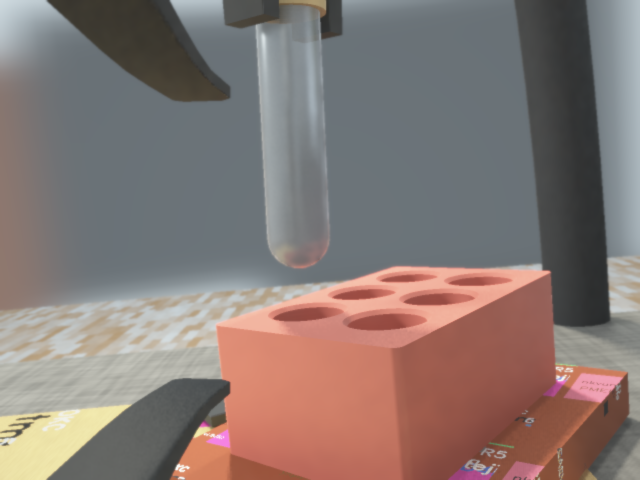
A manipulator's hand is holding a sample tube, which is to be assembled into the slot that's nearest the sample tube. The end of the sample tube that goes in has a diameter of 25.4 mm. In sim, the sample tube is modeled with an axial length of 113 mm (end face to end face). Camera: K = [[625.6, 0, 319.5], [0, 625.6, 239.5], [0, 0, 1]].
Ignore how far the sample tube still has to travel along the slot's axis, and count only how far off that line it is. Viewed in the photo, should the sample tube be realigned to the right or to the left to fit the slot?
Right

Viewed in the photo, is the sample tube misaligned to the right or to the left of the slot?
Left

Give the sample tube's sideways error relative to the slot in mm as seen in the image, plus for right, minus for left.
-1.4 mm

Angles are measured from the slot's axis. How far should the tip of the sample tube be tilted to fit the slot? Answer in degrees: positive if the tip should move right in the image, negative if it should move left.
+3°

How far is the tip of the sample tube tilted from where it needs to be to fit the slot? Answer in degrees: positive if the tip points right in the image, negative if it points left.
-3°

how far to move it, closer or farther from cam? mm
closer, 8.9 mm
